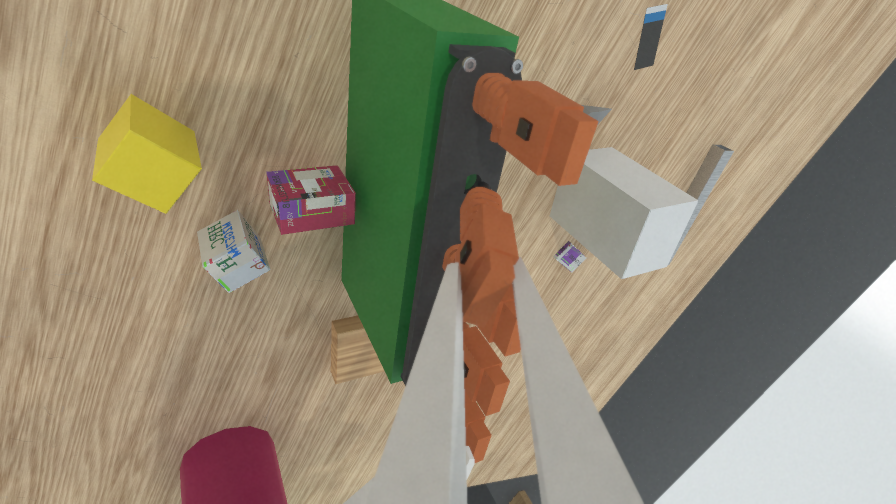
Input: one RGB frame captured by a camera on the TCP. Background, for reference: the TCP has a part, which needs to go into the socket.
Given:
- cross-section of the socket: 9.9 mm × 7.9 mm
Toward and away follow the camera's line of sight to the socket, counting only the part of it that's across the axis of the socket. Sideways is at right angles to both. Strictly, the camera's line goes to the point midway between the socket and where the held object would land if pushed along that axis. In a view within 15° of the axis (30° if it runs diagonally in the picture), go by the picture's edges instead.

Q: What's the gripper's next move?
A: Swing the part's rear end 18 degrees up in the image and 21 degrees away from the camera, pivoting on its tip. Twist it 13 degrees counterclockwise, as seen from its rear end. Move the part 5.8 mm away from the camera. Then slide it straight in.
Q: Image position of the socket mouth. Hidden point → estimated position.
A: (471, 184)
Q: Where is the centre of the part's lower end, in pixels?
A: (479, 191)
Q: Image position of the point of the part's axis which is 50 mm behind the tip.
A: (484, 266)
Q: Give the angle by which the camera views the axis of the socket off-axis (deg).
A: 42 degrees
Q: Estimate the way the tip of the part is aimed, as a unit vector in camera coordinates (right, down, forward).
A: [0.02, -0.58, 0.82]
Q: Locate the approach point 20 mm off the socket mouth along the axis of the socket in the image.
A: (495, 208)
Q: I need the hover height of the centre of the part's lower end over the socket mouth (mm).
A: 12.7 mm
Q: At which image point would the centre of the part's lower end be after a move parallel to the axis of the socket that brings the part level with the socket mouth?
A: (464, 176)
